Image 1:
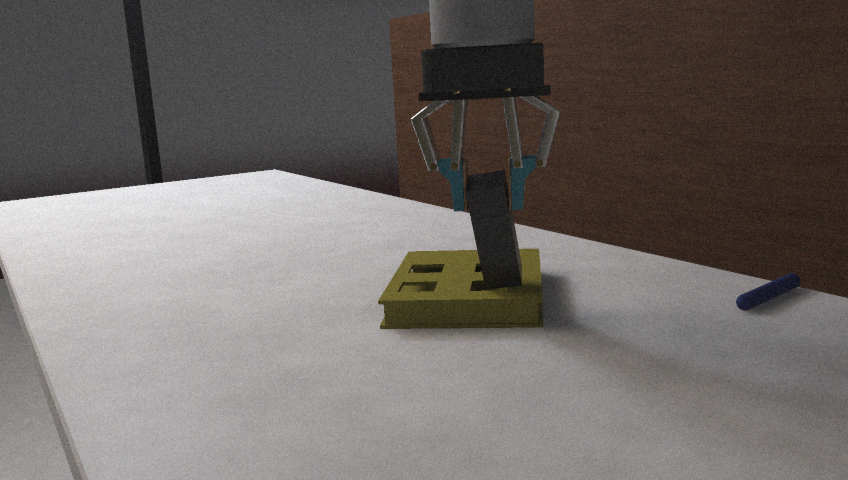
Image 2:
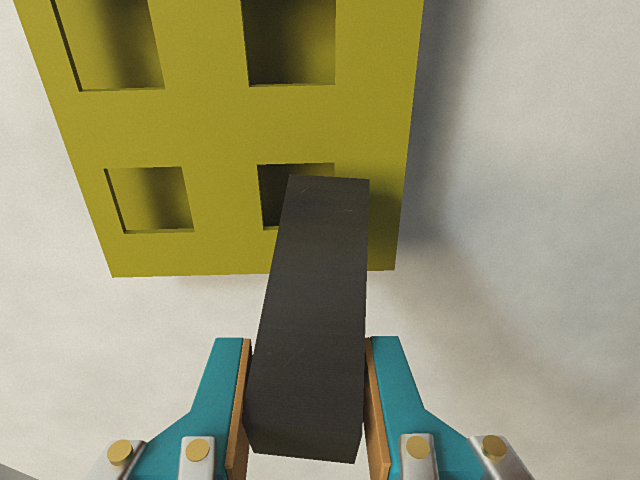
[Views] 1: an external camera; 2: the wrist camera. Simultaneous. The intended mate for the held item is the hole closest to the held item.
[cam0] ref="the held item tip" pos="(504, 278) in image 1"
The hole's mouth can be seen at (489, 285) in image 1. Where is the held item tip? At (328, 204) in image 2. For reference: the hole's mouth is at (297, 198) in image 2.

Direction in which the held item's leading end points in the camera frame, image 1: [0.21, 0.86, 0.46]
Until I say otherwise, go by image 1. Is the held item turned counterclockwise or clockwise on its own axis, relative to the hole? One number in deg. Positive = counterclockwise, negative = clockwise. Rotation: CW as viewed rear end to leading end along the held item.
-1
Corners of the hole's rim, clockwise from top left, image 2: (256, 164), (335, 162), (334, 228), (263, 230)
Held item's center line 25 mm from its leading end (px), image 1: (498, 249)
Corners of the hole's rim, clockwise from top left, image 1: (472, 280), (508, 280), (507, 290), (469, 290)
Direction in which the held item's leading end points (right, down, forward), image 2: [0.10, -0.77, 0.63]
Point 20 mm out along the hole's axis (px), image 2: (296, 227)
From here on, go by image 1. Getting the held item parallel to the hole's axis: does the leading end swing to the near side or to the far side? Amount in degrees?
Near side, 16°
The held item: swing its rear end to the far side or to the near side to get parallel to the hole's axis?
Far side
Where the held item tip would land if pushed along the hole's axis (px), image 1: (504, 285)
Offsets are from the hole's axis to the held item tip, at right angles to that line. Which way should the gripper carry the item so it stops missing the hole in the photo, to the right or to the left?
It should carry it to the left.
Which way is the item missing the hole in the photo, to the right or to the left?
It's missing it to the right.
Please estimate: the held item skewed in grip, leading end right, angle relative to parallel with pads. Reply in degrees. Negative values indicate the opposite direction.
7
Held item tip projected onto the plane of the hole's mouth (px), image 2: (327, 197)
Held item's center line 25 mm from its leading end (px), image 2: (322, 260)
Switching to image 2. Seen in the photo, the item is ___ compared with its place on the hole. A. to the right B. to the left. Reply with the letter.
A
